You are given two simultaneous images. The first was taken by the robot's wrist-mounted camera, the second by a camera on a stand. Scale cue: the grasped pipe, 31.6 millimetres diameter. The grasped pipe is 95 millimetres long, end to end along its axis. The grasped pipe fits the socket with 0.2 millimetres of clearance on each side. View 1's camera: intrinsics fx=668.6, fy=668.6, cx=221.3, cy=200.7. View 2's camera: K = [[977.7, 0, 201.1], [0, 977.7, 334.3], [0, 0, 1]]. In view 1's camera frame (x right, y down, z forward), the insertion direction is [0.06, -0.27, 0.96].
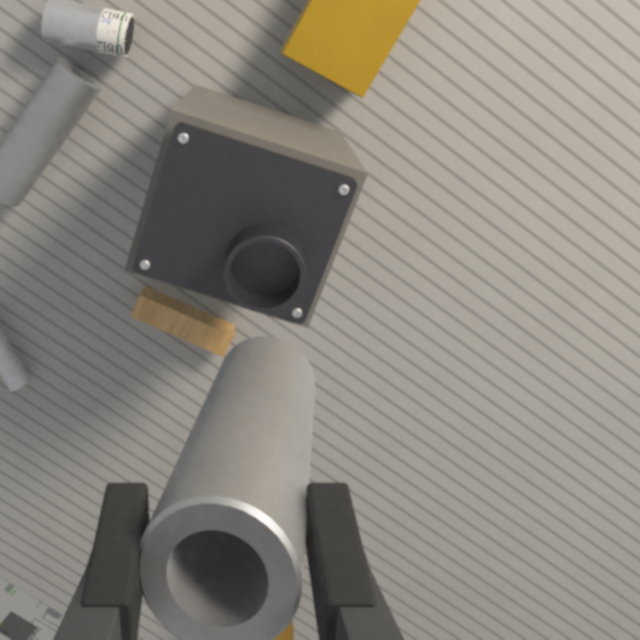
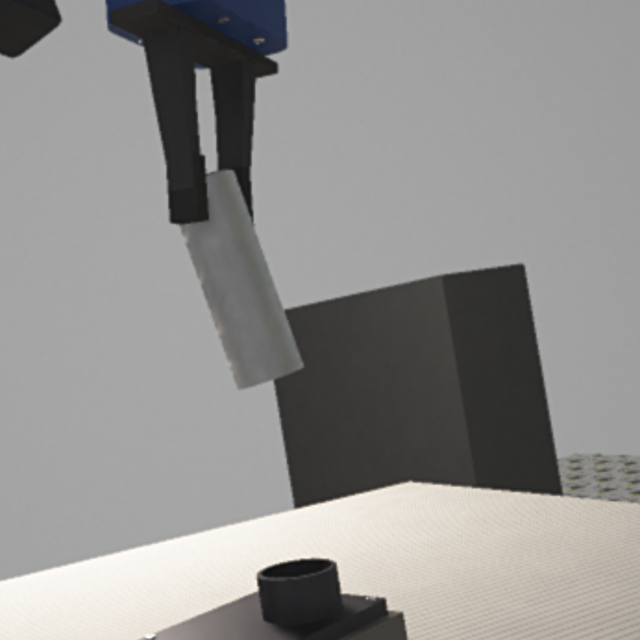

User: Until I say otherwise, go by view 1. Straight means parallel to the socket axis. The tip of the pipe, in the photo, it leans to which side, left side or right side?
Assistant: right
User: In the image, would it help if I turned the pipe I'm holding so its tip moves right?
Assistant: No
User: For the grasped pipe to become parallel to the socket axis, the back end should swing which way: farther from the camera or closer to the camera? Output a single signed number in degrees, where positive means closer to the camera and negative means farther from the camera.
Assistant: -8.8
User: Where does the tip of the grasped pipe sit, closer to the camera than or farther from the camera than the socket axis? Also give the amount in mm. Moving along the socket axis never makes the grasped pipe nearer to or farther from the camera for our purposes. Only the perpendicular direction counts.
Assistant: Farther, 2.7 mm
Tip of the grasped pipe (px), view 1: (266, 383)
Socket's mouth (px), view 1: (264, 275)
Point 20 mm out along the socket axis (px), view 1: (264, 293)
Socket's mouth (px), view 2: (296, 568)
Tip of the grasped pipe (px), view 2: (270, 378)
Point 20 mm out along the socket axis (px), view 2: (288, 524)
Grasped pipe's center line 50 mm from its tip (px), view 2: (233, 274)
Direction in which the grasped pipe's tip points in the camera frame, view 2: [0.34, 0.94, 0.00]
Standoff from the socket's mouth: 86.6 mm
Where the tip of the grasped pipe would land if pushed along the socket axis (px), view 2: (301, 568)
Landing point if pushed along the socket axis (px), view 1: (265, 281)
